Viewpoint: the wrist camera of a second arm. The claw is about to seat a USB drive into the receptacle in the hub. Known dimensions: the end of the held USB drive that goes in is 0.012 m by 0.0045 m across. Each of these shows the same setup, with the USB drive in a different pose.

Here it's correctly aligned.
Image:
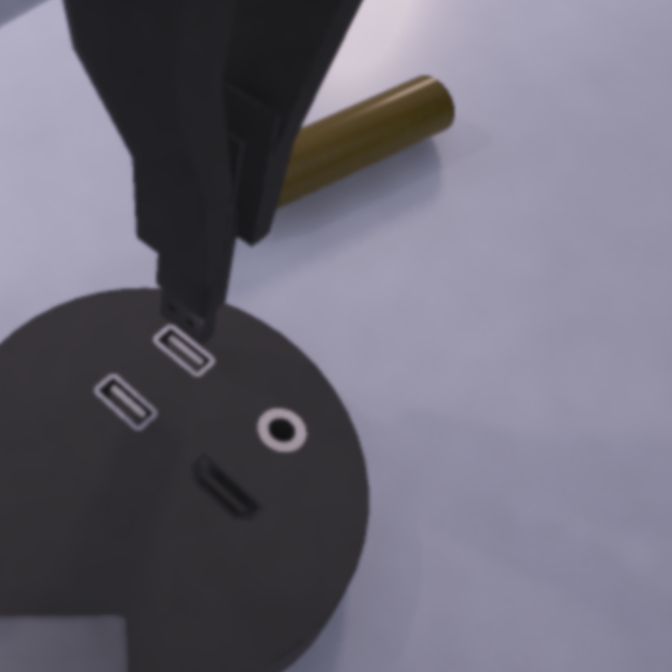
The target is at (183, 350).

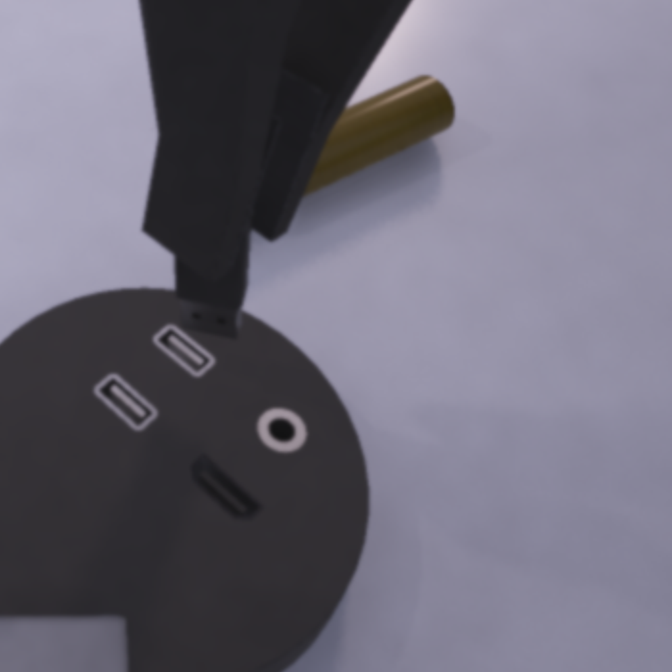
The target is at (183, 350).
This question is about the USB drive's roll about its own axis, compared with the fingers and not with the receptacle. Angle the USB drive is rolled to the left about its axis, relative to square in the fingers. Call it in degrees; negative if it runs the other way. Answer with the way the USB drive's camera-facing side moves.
-27
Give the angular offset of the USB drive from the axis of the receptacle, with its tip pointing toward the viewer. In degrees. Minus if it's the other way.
2
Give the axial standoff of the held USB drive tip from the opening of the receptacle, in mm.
11.6 mm

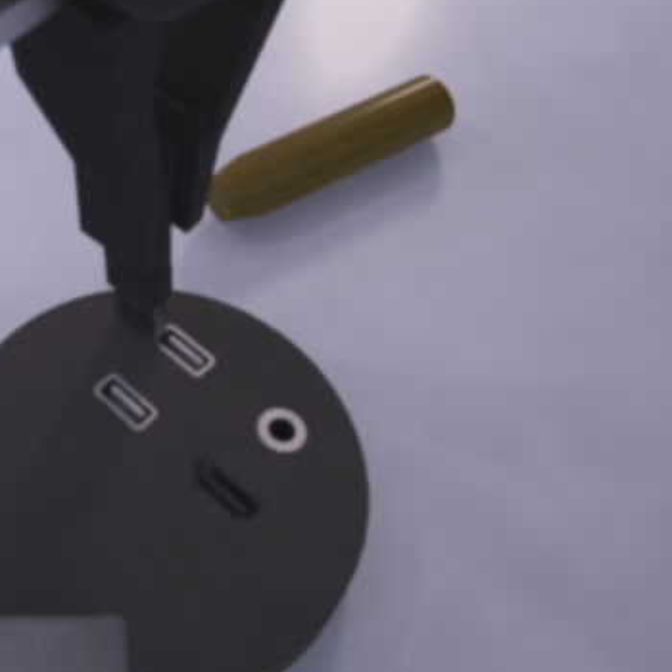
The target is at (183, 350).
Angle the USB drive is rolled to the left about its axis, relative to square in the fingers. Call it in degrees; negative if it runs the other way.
0
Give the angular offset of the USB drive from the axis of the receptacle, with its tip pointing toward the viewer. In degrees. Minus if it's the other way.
7
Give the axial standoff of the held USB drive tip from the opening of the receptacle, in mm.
1.0 mm

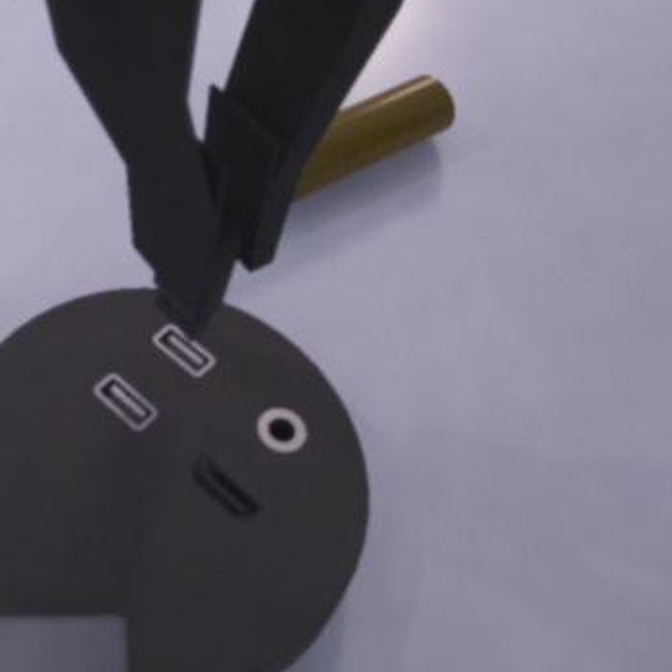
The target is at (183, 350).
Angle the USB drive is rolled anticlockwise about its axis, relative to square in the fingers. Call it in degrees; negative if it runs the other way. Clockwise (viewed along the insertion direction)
9
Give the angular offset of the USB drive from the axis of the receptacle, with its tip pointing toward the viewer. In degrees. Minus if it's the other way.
-9
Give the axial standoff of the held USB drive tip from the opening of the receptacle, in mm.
9.9 mm

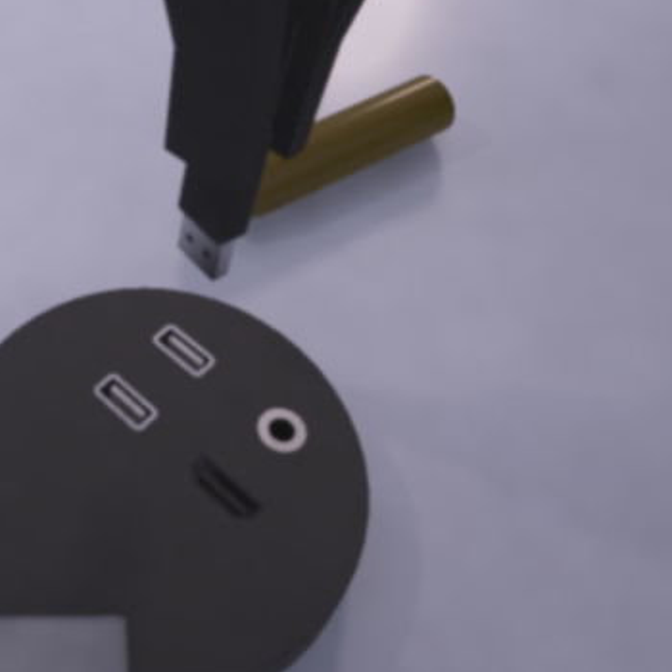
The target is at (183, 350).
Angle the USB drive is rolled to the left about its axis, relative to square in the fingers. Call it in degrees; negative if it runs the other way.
10
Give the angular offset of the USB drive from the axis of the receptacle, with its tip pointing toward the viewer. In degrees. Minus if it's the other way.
5
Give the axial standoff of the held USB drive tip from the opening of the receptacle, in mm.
24.6 mm

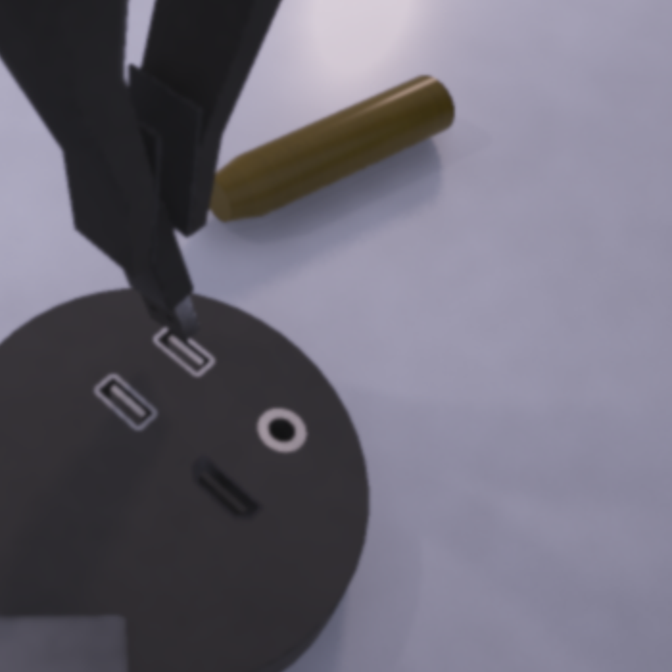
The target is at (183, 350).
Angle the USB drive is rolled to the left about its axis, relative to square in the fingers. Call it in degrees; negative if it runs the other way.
1
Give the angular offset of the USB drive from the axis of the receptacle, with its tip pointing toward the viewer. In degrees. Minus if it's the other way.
4
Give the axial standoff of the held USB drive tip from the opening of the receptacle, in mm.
8.3 mm
